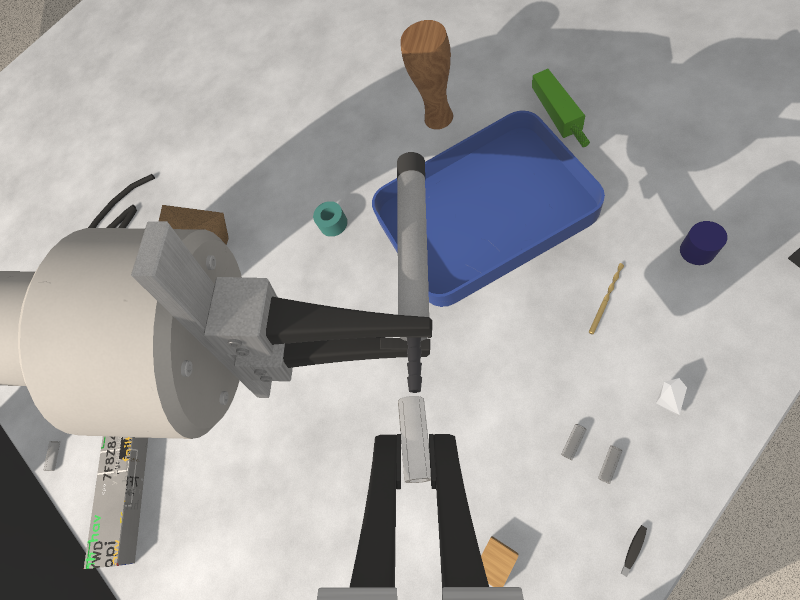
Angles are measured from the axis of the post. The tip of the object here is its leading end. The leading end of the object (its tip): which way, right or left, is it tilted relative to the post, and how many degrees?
Left, 5°
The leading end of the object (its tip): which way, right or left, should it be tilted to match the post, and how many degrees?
Right, 5°
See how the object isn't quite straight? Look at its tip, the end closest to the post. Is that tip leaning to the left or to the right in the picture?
Left
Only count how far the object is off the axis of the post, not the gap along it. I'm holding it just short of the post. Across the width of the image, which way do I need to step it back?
To the right.
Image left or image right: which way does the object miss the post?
Image left
